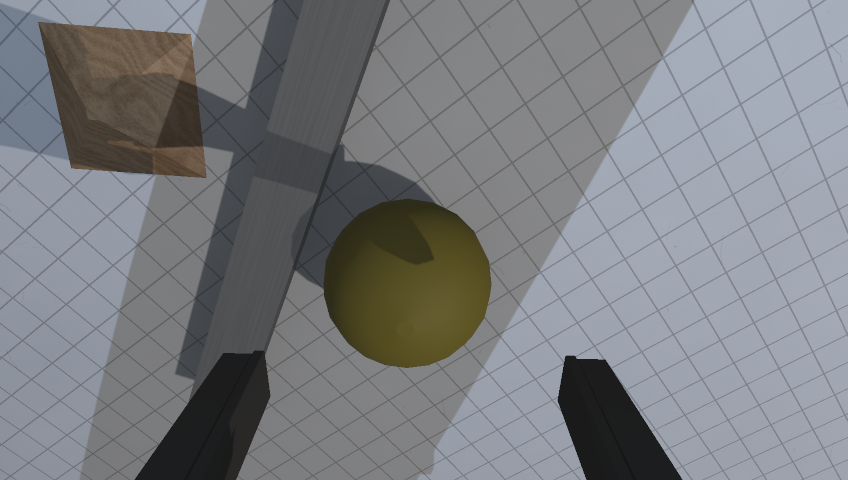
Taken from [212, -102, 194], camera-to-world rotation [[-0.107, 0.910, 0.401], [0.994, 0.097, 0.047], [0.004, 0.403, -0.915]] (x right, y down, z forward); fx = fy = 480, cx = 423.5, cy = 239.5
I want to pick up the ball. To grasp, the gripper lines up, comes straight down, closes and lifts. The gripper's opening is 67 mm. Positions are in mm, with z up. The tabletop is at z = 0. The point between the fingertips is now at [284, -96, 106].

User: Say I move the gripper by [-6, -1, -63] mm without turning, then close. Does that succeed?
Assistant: No

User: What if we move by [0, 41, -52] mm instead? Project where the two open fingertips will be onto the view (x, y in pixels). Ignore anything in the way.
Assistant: [439, 280] and [639, 283]

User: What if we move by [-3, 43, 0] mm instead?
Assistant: [455, 376] and [744, 381]

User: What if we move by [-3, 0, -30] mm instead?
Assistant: [298, 295] and [535, 299]

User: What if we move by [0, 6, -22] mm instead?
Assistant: [313, 321] and [560, 325]

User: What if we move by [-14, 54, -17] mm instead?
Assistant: [501, 302] and [761, 307]

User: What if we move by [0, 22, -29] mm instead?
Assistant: [376, 312] and [609, 316]

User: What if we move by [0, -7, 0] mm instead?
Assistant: [235, 370] and [528, 375]
